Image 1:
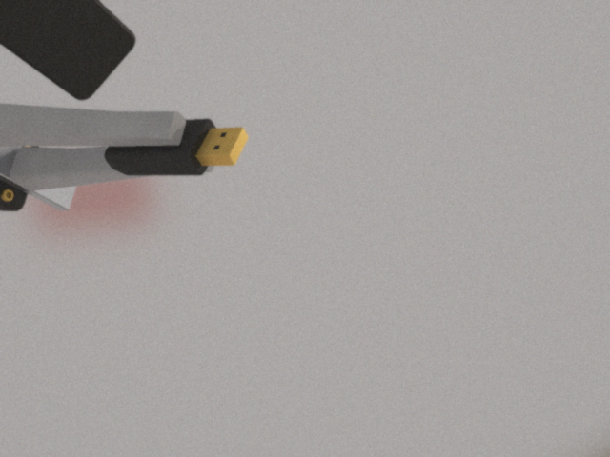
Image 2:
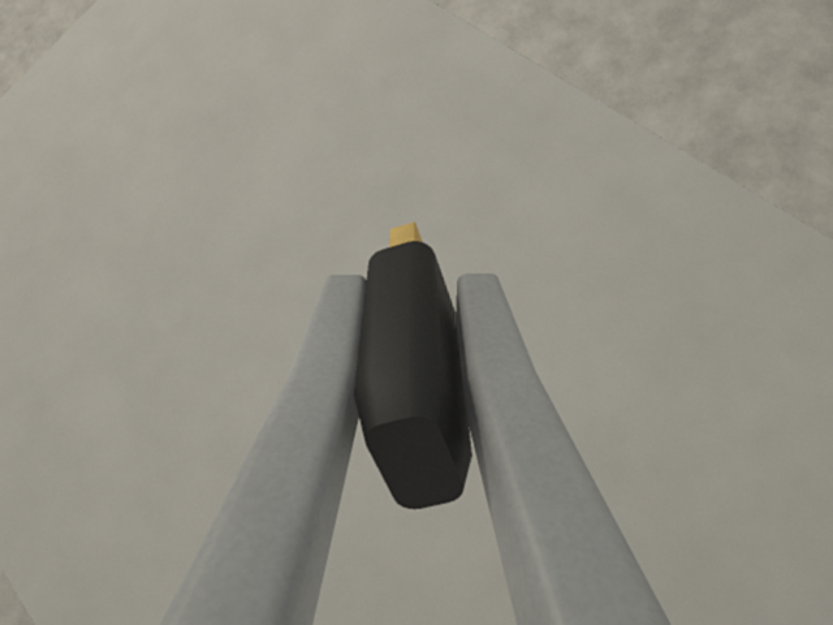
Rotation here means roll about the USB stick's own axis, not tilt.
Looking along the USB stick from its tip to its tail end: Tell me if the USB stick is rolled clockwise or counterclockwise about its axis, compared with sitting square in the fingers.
Clockwise
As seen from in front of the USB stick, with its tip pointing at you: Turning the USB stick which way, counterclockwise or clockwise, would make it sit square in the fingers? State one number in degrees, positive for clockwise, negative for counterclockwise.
-17.7
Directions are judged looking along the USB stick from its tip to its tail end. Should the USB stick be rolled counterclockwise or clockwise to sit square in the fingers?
Counterclockwise
